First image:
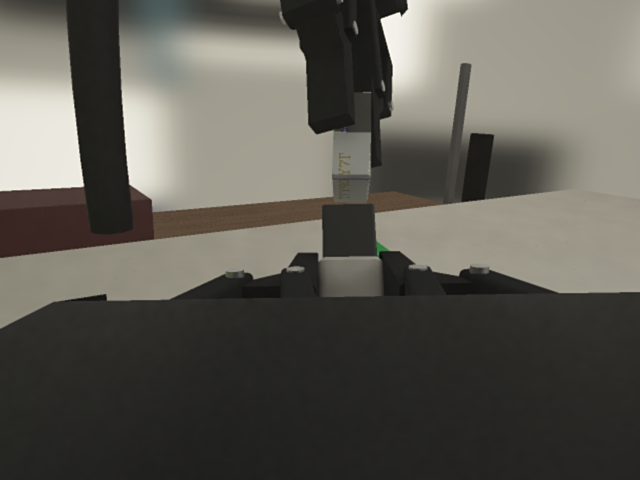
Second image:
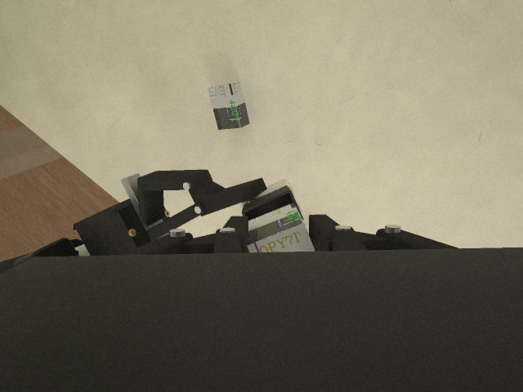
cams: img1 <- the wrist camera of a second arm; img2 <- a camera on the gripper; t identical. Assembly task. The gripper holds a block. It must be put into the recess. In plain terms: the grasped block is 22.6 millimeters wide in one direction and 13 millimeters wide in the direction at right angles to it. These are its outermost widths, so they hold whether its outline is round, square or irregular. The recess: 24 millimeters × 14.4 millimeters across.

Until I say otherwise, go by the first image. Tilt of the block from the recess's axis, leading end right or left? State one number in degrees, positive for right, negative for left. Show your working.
Leading end at [350, 189]
20 mm back along its center line: [351, 141]
If it were straight, that would be at [348, 141]
The difference has a component of 3.1 px right
At about 2.65 px/mm, that's 3.1 / 2.65 = 1.2 mm
Its tail end leans asin(1.2 / 20) = 3° that way, so its leading end points left
Answer: -3
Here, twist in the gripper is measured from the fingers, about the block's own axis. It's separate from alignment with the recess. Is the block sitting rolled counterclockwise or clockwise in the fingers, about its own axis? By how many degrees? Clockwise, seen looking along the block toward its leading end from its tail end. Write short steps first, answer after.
Across its leading end, its midline runs from [332, 189] to [368, 189]
Square in the fingers, that would run from [334, 192] to [367, 186]
So it's rolled about 21° counterclockwise
Answer: Counterclockwise, 21 deg
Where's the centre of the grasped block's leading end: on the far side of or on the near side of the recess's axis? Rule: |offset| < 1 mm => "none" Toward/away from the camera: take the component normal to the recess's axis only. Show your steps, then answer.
Leading end at [350, 189], recess at [346, 219]
Gap along the axis ≈ 11.9 mm
Pushed straight in, it lands at [351, 219]
Its miss has a component of 0.5 px to the far side
Scale that way ≈ 1.07 px/mm
Offset = 0.5 / 1.07 = 0.5 mm
Answer: none
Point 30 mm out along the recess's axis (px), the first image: [343, 145]
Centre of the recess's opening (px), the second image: [272, 215]
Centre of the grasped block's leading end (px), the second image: [275, 224]
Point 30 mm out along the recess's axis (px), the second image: [275, 230]
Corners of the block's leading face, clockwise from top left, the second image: [247, 221], [293, 202], [303, 228], [258, 246]
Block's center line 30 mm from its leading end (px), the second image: [281, 246]
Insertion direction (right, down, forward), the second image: [0.00, -0.15, 0.99]
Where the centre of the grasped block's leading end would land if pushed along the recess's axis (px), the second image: [274, 219]
